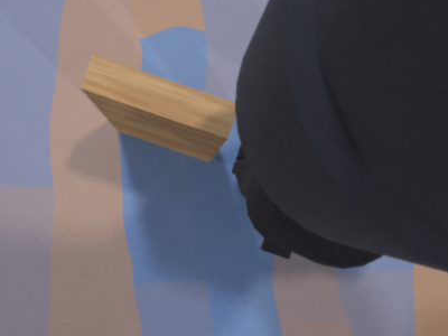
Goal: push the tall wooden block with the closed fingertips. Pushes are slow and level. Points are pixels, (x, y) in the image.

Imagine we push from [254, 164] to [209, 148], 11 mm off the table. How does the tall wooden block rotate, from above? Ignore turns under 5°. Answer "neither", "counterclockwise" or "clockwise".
neither

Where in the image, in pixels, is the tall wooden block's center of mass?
[164, 120]
